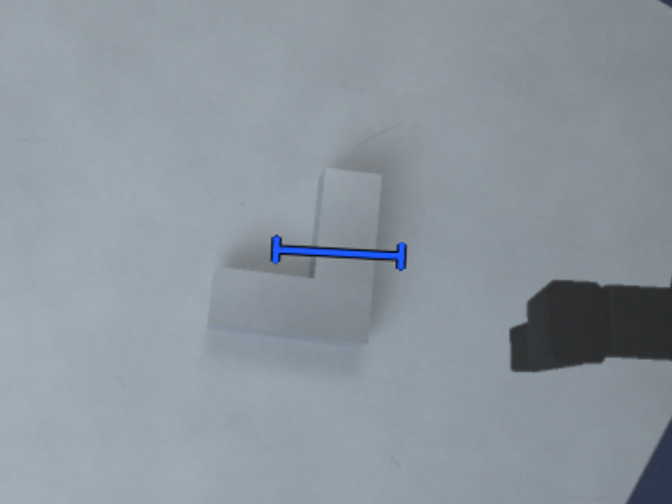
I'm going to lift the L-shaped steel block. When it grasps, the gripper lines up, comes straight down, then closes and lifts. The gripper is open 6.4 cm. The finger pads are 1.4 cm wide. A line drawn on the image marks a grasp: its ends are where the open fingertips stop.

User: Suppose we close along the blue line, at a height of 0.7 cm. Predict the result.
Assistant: It's held firmly, and lifts cleanly.
